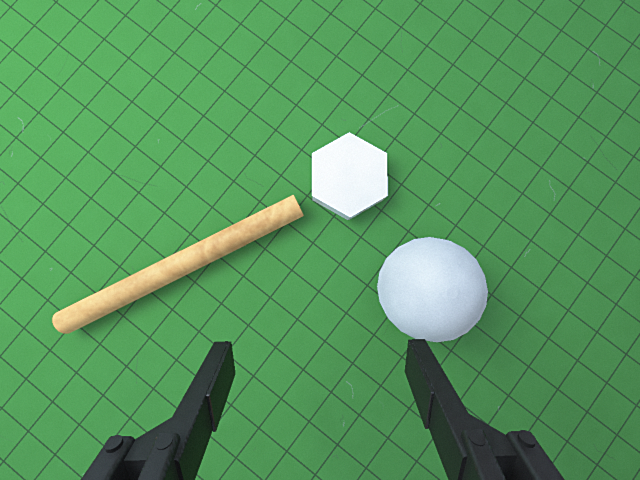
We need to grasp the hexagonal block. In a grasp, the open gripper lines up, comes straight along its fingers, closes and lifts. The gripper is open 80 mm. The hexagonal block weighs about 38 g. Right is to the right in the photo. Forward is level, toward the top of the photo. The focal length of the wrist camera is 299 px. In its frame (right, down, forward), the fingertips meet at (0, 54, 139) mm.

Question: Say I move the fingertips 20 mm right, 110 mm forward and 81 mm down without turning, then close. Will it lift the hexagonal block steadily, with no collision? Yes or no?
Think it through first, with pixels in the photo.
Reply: Open fingertips: (293, 176) and (397, 175)
Their height above the table: 11 mm
Way in: clear.
The fingers overlap it by 9 mm from their tips.
Width at the pads: 56 mm
Once gripped, the pads press on it head-on.
Weight: about 38 g
Center of mass: (348, 177)
The pads can hold that.
Answer: Yes

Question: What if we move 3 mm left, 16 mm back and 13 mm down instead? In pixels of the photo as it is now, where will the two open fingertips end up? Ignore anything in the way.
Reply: (234, 382) and (393, 380)

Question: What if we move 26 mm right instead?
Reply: (289, 357) and (461, 355)

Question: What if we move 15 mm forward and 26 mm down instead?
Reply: (247, 315) and (392, 314)

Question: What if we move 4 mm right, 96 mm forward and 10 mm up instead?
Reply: (241, 147) and (416, 145)
